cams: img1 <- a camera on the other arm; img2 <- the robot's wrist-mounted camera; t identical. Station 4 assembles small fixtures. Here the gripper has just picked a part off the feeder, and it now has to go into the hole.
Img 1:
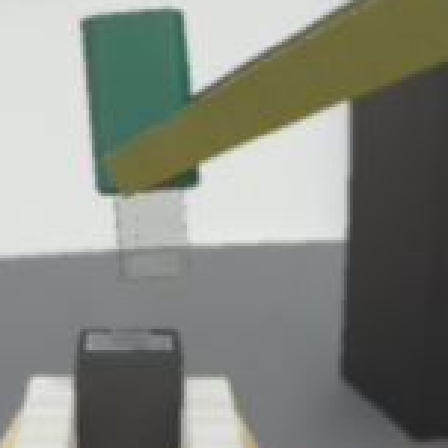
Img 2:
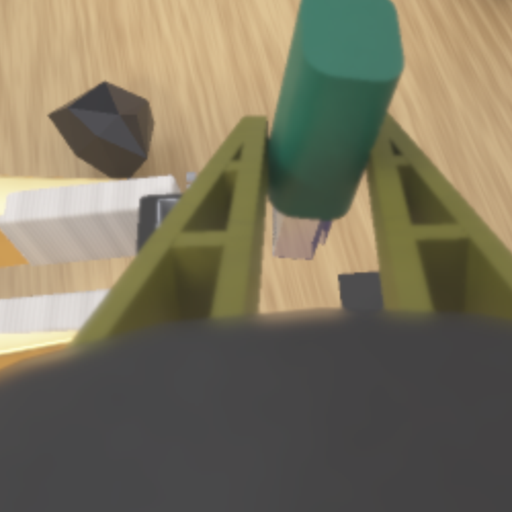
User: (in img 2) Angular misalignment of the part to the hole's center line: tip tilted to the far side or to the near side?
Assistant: Near side

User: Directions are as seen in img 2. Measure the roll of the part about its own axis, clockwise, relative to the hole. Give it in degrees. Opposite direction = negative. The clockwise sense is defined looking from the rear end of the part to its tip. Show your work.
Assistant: Across its tip, its midline runs from (265, 228) to (317, 232)
Matched to the hole, that would run from (265, 228) to (317, 231)
So it's rolled about 2° clockwise
=> 2

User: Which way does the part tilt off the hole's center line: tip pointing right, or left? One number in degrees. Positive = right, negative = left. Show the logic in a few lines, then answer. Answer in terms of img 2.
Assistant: Tip at (291, 230)
30 mm back along its center line: (327, 109)
If it were straight, that would be at (285, 125)
The difference has a component of 46.1 px right
At about 7.16 px/mm, that's 46.1 / 7.16 = 6.4 mm
Its rear end leans asin(6.4 / 30) = 12° that way, so its tip points left
=> -12

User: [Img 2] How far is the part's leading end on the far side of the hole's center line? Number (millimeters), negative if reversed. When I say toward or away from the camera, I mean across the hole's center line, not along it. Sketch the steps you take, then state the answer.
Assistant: Img 2: tip at (291, 230), hole at (178, 229)
Img 1: tip at (156, 277), hole at (129, 342)
Let g be the gap along the axis, d the offset away from img 2's camera, and s the offset to the right in img 2
s ≈ 19.0 mm
In img 2 it looks -5.7 mm out along the axis: 0.51 g + 0.86 d - 0.11 s = -5.7
In img 1 it looks 11.0 mm out along the axis: 0.96 g - 0.04 d + 0.29 s = 11.0
Solving: g = 5.4 mm, d = -7.4 mm
=> -7.4

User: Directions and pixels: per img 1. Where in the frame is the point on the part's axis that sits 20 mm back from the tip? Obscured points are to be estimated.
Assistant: (145, 161)

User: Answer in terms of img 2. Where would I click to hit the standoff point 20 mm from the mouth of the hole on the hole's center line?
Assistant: (160, 167)

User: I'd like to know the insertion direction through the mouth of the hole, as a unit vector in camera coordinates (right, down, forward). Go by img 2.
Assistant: [0.02, 0.54, 0.84]

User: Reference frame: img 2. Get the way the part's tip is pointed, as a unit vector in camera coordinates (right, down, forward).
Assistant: [-0.18, 0.61, 0.77]

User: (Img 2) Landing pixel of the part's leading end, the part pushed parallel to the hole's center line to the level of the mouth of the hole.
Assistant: (292, 245)

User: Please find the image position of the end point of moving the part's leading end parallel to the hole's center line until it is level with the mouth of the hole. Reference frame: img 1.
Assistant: (155, 308)
